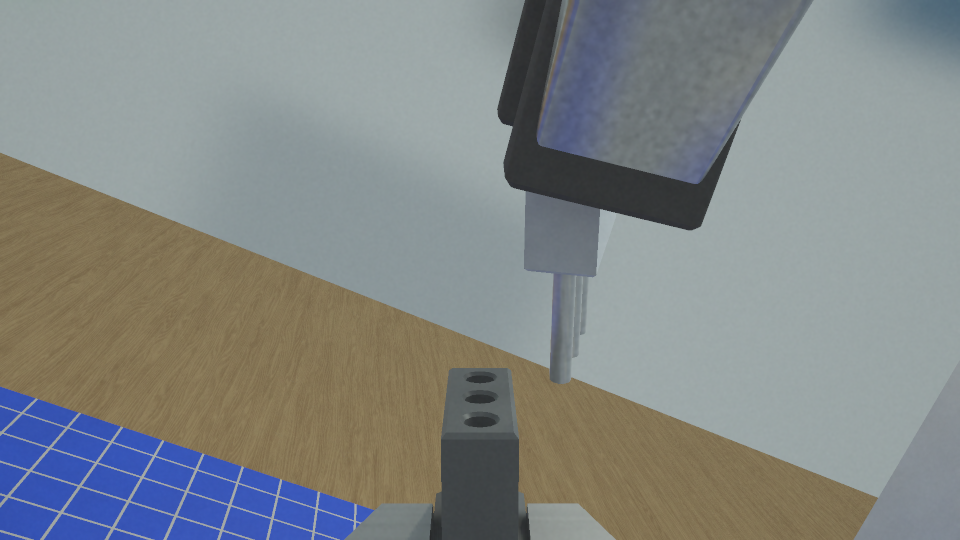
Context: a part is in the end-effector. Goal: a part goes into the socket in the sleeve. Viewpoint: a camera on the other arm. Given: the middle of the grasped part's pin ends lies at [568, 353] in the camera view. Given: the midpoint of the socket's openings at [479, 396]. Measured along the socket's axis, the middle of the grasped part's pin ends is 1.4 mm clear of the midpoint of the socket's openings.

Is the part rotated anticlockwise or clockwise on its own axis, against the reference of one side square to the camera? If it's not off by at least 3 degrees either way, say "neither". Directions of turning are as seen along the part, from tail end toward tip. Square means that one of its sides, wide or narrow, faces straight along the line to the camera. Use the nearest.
clockwise
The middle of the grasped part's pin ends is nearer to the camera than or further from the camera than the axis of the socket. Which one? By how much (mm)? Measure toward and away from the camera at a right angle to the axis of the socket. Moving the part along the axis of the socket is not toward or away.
8.6 mm further
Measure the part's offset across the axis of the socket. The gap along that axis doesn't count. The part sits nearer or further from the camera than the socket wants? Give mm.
Further, 8.6 mm.
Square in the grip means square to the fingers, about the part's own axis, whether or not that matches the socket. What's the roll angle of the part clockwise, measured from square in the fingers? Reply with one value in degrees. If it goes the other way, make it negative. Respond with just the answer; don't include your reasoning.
15
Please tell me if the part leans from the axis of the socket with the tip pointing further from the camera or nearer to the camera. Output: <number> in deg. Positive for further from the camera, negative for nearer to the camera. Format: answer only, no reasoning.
10
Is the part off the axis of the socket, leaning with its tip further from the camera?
yes
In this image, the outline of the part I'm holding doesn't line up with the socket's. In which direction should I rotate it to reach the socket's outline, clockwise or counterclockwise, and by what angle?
Counterclockwise, 15°.
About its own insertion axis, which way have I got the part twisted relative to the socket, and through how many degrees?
Clockwise, through 15 degrees.
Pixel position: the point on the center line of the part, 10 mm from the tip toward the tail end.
[573, 258]
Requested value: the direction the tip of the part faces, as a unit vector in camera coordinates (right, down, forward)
[0.00, 0.93, 0.37]
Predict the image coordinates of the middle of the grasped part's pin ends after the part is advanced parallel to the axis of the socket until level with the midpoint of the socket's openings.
[568, 366]
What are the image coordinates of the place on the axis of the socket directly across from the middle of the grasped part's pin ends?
[479, 381]
